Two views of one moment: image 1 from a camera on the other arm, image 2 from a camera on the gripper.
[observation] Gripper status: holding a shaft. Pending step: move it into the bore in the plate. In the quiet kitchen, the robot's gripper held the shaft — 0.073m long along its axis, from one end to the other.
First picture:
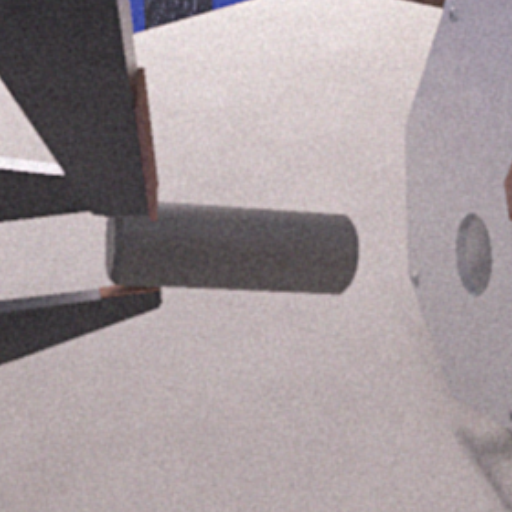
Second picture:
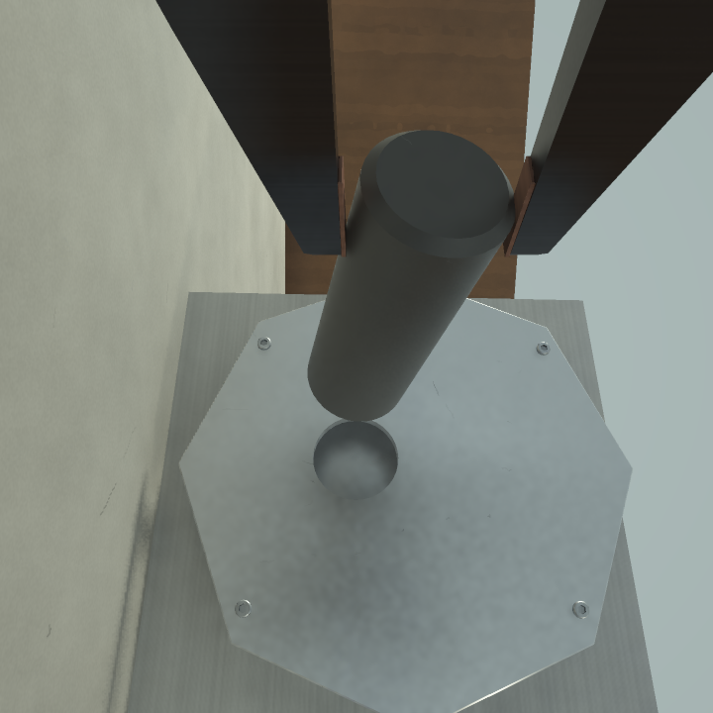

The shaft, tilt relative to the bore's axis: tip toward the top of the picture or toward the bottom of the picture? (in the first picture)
Down
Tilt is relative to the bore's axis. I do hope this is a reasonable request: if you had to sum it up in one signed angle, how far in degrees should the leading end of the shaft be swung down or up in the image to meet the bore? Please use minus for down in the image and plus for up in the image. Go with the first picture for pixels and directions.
+8°
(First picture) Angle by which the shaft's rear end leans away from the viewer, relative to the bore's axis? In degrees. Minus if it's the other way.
-4
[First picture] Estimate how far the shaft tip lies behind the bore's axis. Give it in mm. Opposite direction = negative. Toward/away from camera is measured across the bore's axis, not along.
8.6
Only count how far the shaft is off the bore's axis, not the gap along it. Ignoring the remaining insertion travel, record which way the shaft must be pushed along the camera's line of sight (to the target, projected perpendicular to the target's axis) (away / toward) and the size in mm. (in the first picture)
Toward, 8.6 mm
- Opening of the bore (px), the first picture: (473, 255)
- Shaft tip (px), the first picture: (346, 254)
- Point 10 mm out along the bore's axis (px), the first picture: (442, 257)
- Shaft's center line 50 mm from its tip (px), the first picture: (188, 246)
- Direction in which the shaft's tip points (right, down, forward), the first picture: [0.96, 0.02, 0.27]
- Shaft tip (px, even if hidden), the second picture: (355, 377)
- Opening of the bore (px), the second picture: (355, 457)
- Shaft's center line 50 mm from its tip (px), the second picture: (404, 267)
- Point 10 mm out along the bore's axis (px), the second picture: (356, 446)
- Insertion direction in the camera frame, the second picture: [-0.04, 0.45, 0.89]
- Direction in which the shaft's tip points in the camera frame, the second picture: [-0.19, 0.44, 0.88]
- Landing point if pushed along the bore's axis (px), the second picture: (351, 428)
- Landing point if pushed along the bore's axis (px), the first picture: (460, 244)
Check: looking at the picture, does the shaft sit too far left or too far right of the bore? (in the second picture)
Too far left
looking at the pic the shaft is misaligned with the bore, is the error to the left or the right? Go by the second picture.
to the left
